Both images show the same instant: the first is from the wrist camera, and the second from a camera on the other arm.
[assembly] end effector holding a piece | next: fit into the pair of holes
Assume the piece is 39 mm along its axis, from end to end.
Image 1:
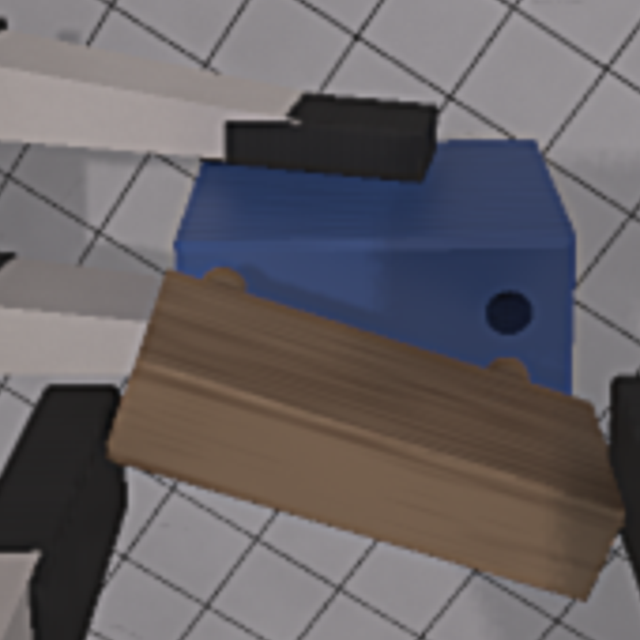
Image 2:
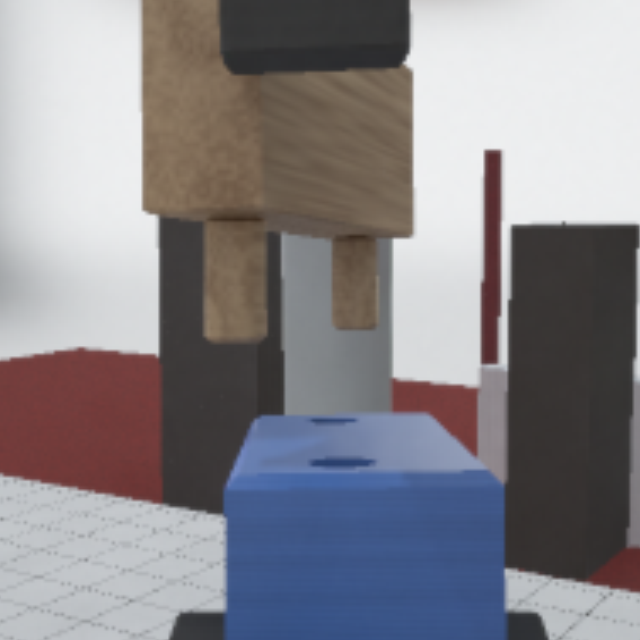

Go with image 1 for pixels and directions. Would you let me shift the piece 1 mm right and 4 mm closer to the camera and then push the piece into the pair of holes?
No. That move goes the wrong way. Roll the piece 20.1° counterclockwise, as seen from its tail end. Move the piece 1 mm right and 4 mm farther from the camera. Then push it straight in.
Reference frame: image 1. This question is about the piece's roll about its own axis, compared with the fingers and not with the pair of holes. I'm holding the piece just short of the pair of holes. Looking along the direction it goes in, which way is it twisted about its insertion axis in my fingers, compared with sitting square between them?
Clockwise
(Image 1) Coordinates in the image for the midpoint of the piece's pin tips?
x=366, y=331
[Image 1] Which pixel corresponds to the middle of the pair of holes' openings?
x=370, y=315
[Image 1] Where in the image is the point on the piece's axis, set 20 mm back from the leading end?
x=367, y=403
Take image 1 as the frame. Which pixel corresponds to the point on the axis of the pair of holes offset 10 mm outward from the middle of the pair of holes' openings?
x=371, y=345
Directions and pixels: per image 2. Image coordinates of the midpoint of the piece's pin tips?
x=304, y=334
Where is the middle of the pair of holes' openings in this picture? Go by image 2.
x=336, y=438
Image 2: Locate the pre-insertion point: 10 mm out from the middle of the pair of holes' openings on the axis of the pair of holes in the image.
x=335, y=359
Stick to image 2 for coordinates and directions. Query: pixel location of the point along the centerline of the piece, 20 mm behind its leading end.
x=302, y=175
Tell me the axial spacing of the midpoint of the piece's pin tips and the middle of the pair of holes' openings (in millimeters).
13
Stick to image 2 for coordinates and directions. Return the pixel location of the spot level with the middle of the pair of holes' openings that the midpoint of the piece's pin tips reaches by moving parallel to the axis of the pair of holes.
x=305, y=439
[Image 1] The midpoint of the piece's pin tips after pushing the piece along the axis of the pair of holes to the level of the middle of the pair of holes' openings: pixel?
x=365, y=292
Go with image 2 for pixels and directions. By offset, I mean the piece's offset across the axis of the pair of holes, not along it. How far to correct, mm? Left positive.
-4 mm
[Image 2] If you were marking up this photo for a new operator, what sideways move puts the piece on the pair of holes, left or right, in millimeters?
Right, 4 mm
